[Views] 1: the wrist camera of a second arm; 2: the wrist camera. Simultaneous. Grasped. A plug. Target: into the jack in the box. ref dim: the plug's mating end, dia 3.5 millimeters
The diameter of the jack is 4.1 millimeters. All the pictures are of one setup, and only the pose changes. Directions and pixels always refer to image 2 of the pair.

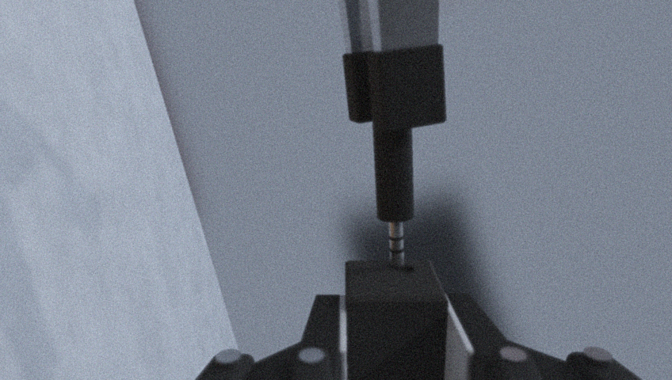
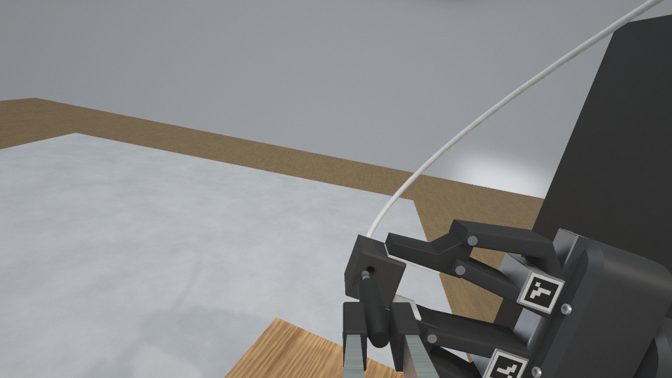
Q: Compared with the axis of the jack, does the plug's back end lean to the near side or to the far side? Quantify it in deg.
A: far side, 4°
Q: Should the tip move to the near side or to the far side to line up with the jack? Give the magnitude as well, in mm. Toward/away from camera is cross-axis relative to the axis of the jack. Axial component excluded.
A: near side, 0.8 mm
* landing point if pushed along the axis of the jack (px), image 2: (365, 273)
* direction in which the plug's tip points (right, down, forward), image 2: [-0.02, -0.22, 0.98]

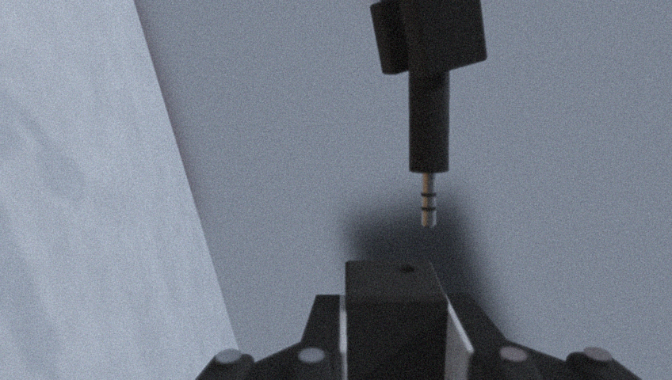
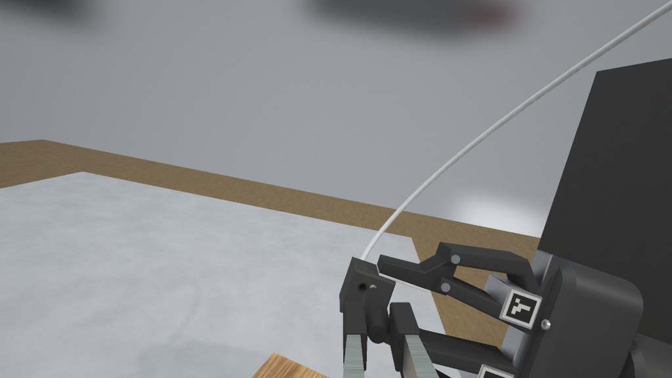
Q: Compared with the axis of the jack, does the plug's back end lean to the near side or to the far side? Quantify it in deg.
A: near side, 1°
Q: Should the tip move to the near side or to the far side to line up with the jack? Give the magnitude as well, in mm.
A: far side, 2.7 mm
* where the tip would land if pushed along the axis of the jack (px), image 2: (370, 280)
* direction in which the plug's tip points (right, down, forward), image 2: [0.07, -0.03, 1.00]
